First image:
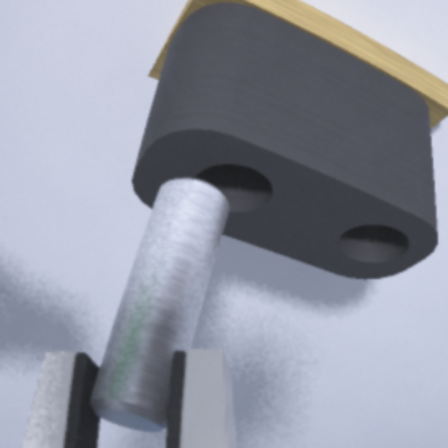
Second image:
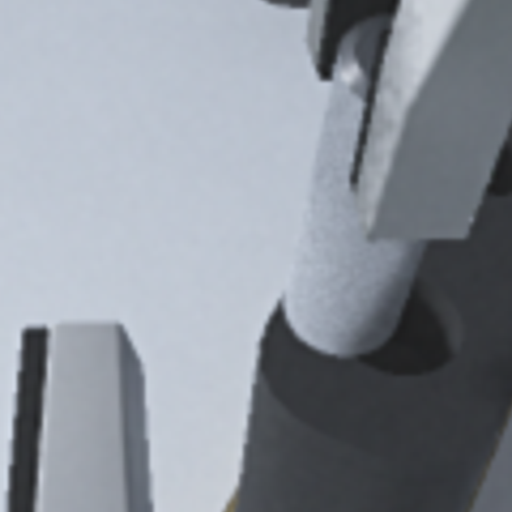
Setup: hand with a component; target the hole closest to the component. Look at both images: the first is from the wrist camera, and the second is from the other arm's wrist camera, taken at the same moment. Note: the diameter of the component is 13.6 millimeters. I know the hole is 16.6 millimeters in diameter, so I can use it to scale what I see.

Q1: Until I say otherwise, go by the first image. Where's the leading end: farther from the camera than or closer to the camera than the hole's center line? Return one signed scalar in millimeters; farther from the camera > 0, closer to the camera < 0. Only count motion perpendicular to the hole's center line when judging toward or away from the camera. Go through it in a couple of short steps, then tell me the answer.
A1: The first image: leading end at [195, 196], hole at [232, 189]
The second image: leading end at [340, 310], hole at [399, 323]
Let g be the gap along the axis, d the offset away from the first image's camera, and s the offset to the right in the first image
s ≈ -7.0 mm
In the first image it looks 2.2 mm out along the axis: 0.8 g + 0.6 d + 0.02 s = 2.2
In the second image it looks -7.0 mm across the axis (right is positive): 0.98 d - 0.19 s = -7.0
Solving: g = 9.3 mm, d = -8.5 mm
So: -8.5
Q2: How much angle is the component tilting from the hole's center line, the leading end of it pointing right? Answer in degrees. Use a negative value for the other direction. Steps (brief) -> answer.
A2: Leading end at [195, 196]
30 mm back along its center line: [149, 342]
If it were straight, that would be at [172, 345]
The difference has a component of 23.1 px left
At about 6.0 px/mm, that's 23.1 / 6.0 = 3.8 mm
Its tail end leans asin(3.8 / 30) = 7° that way, so its leading end points right
So: 7
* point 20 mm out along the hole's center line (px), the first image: [221, 273]
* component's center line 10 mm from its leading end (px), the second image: [354, 263]
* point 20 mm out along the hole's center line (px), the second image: [429, 215]
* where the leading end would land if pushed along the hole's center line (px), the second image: [329, 357]
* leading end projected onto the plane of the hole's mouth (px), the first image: [202, 159]
